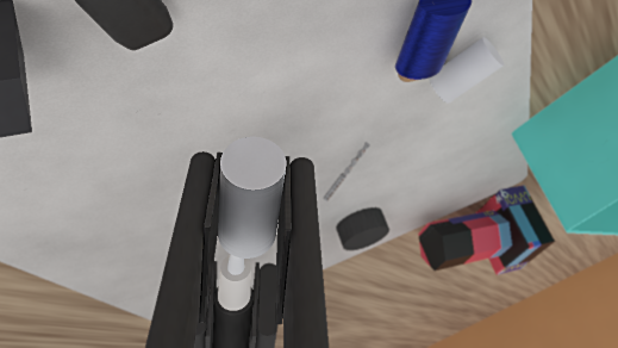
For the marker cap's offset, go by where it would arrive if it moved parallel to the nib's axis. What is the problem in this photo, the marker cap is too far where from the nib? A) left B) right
B
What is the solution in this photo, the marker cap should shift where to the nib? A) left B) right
A
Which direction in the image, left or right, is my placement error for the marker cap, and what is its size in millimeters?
Right, 2.3 mm
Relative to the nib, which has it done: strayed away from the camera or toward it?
toward
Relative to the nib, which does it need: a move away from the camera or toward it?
away
